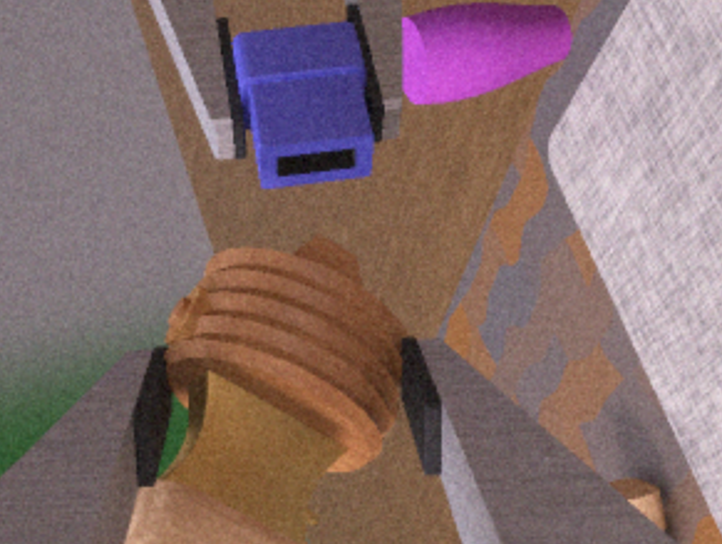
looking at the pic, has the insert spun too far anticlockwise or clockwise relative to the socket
clockwise

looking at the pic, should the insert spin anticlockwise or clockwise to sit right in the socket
anticlockwise

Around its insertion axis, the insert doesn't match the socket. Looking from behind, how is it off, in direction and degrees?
Clockwise by 29°

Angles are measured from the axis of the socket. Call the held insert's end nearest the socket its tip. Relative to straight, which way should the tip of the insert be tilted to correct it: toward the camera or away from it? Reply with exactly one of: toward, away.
toward

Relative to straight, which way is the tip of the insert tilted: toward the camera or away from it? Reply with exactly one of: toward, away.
away

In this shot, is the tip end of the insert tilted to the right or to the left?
It's tilted to the right.

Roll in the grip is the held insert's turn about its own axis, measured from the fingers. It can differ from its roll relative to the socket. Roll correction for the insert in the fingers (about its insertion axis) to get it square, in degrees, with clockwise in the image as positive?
-29°
